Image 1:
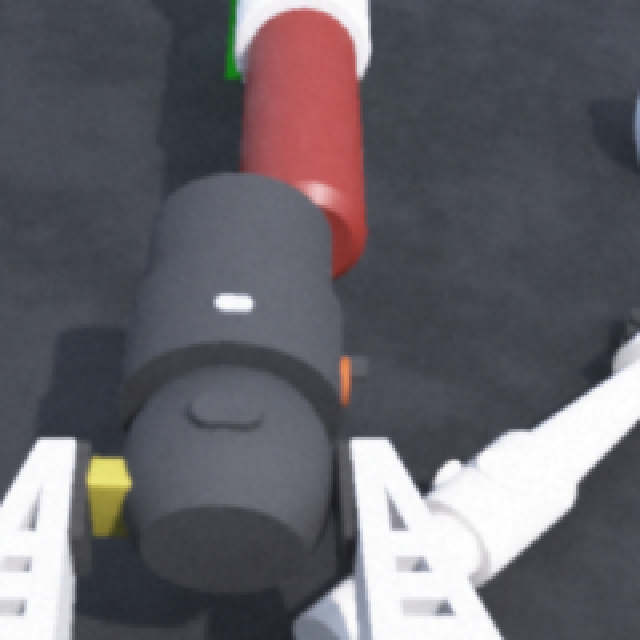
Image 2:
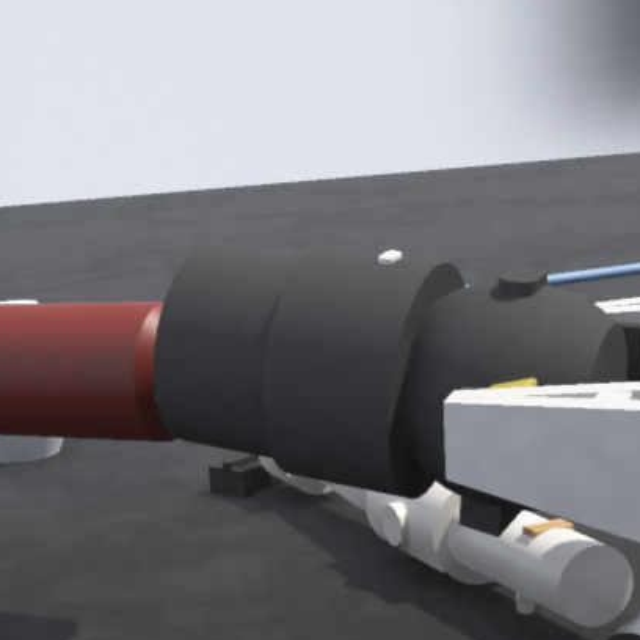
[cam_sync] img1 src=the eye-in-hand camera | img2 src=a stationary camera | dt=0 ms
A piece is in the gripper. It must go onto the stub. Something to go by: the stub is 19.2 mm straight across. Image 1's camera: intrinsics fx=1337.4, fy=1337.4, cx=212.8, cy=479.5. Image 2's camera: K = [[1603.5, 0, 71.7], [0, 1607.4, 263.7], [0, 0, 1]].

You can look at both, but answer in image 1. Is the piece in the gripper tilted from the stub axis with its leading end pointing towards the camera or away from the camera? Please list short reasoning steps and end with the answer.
Leading end at (241, 240)
50 mm back along its center line: (222, 542)
If it were straight, that would be at (226, 504)
The difference has a component of 41.5 px away from the camera
At about 5.73 px/mm, that's 41.5 / 5.73 = 7.2 mm
Its back end leans asin(7.2 / 50) = 8° that way, so its leading end points towards the camera
Final answer: towards
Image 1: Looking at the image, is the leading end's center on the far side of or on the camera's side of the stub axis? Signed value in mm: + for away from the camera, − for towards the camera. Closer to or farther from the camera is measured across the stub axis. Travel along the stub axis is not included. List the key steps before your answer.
Image 1: leading end at (241, 240), stub at (301, 245)
Image 2: leading end at (199, 342), stub at (181, 372)
Let g be the gap along the axis, d the offset away from image 1's camera, and s the offset to the right in image 1
s ≈ -8.6 mm
In image 1 it looks -0.7 mm out along the axis: 0.59 g + 0.8 d + 0.03 s = -0.7
In image 2 it looks 2.3 mm out along the axis: 0.88 g + 0.13 d + 0.46 s = 2.3
Solving: g = 8.1 mm, d = -6.5 mm
Final answer: -6.5
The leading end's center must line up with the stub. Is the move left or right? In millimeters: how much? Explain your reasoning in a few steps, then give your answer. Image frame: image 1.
Leading end at (241, 240), stub at (301, 245)
Gap along the axis ≈ 8.0 mm
Pushed straight on, it lands at (243, 207)
Its miss has a component of 58.9 px left
Scale that way ≈ 6.88 px/mm
Offset = 58.9 / 6.88 = 8.6 mm
Final answer: 8.6 mm right
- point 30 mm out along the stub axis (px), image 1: (300, 382)
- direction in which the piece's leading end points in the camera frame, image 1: [0.06, -0.82, 0.58]
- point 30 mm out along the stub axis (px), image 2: (390, 375)
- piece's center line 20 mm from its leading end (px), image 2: (344, 366)
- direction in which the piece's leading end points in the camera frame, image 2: [-0.85, -0.12, 0.51]
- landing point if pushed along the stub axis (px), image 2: (145, 342)
